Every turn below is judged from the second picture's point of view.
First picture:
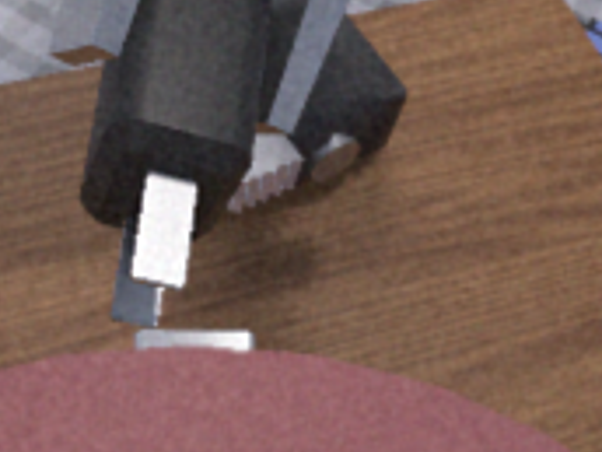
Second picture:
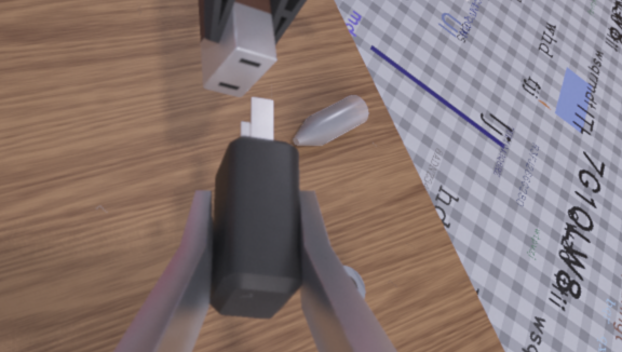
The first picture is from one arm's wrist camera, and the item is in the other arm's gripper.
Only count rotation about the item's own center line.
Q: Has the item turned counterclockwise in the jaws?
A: no

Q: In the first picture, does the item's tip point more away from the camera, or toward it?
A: toward

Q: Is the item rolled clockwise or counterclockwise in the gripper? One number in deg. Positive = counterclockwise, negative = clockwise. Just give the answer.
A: -14.4
